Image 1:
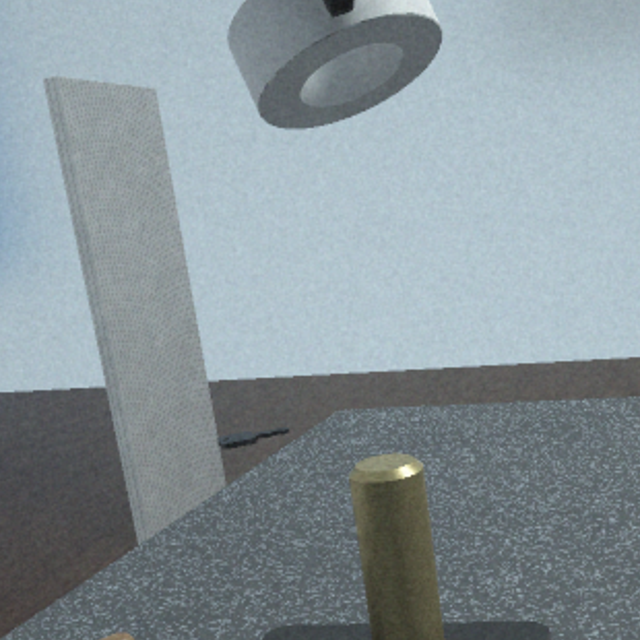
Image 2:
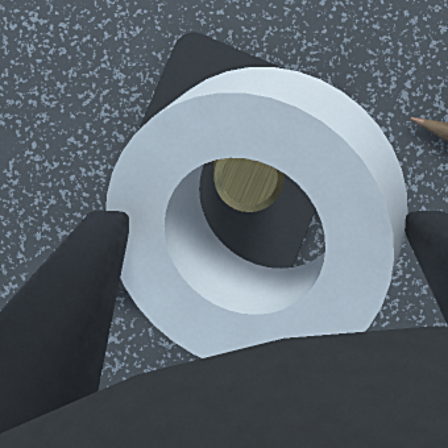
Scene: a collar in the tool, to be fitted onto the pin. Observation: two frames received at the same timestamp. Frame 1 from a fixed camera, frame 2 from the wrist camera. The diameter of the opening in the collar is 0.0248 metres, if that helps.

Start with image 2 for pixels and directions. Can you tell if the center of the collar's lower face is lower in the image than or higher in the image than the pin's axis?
higher
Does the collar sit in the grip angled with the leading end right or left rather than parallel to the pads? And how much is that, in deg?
18 deg right
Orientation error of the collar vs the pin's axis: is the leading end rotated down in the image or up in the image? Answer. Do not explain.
up
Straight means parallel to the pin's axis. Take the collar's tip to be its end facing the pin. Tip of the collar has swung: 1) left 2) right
2
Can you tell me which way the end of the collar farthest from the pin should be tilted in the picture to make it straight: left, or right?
Right
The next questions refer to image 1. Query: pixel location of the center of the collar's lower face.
(352, 76)
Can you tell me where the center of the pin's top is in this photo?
(384, 462)
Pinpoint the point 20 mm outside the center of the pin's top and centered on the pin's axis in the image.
(374, 382)
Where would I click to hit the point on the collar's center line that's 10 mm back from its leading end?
(333, 35)
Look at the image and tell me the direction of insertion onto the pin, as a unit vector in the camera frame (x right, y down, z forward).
[0.11, 0.96, 0.24]
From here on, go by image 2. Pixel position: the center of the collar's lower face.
(270, 198)
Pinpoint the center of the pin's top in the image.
(249, 177)
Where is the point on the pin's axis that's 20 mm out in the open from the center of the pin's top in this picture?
(253, 184)
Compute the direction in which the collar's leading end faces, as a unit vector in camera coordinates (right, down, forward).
[0.31, -0.23, 0.92]
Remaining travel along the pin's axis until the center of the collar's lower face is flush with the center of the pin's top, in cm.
8.89 cm
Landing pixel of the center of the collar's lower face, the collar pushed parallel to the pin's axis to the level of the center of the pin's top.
(248, 161)
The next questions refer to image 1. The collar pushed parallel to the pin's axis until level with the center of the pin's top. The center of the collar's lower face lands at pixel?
(401, 459)
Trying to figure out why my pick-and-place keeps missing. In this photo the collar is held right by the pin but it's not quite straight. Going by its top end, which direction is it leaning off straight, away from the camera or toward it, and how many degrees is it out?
Away from the camera, 17°
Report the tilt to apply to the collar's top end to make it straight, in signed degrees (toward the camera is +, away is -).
+17°
